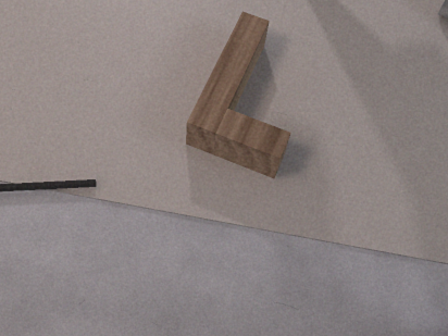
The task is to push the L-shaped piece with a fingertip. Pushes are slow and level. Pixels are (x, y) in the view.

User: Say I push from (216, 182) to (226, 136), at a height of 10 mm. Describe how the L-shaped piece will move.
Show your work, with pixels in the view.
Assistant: In the view, it goes mostly up.
The center of mass is at (235, 99). Projected to the push's height, it's at (234, 104).
The push's line passes through the center of mass.
Pushing up, through the center of mass, slides it with almost no turn.
Answer: It slides along with almost no turn.
